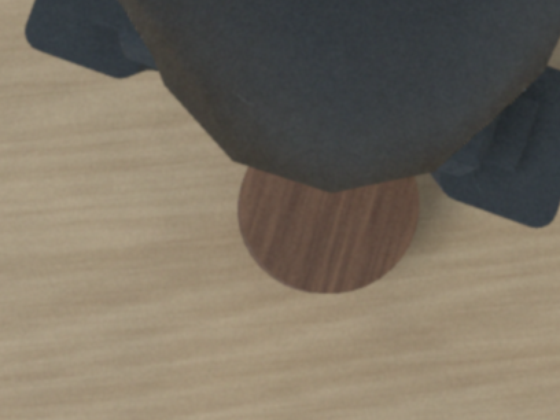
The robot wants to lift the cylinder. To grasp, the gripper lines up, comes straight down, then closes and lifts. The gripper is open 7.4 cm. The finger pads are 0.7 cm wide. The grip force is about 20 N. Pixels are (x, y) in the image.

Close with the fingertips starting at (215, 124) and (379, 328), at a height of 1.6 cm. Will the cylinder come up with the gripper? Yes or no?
Yes
